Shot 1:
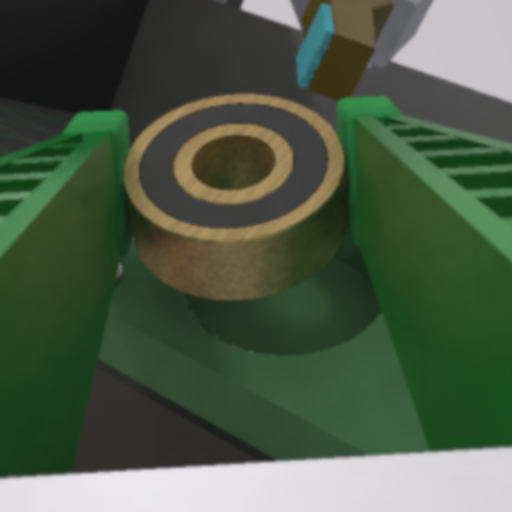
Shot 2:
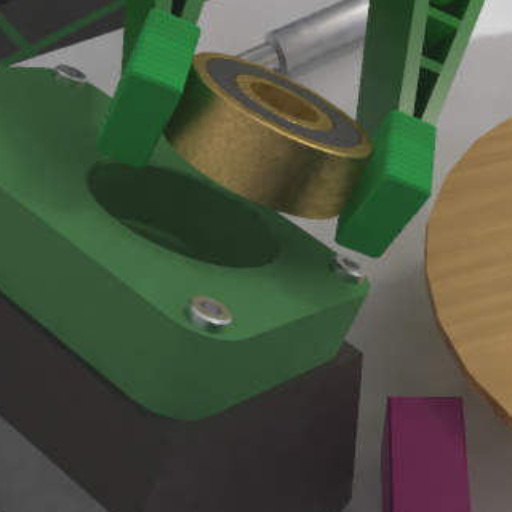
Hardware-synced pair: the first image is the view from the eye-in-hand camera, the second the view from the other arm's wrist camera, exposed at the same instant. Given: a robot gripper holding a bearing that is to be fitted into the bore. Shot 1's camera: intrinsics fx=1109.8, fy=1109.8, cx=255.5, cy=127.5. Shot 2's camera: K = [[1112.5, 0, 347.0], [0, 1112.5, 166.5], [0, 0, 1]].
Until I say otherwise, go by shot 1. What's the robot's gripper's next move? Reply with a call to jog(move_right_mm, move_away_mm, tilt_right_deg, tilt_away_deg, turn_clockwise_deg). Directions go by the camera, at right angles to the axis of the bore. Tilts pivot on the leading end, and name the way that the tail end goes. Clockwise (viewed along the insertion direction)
jog(6.9, 0.1, 3, 0, 0)
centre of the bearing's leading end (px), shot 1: (240, 219)
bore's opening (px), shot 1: (286, 271)
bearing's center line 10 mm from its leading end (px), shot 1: (234, 170)
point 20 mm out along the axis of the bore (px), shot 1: (284, 178)
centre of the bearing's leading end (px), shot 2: (252, 163)
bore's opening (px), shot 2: (185, 210)
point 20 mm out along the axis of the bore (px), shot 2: (233, 104)
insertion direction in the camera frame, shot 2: [-0.42, 0.86, 0.29]
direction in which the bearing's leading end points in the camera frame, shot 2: [-0.46, 0.84, 0.27]
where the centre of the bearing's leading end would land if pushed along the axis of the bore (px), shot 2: (224, 225)
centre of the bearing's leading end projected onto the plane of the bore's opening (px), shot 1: (243, 273)
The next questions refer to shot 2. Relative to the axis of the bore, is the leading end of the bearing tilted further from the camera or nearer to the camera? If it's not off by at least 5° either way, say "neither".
neither
